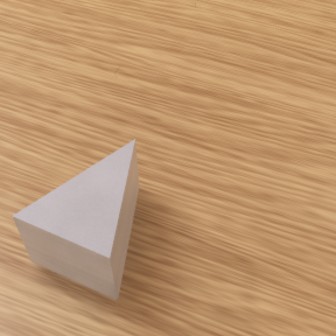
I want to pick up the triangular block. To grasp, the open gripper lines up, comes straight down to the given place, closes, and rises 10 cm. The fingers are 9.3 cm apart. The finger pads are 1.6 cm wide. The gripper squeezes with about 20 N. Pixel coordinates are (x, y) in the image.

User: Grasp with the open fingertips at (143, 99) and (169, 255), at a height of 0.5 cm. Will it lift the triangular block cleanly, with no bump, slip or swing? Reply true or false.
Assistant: false
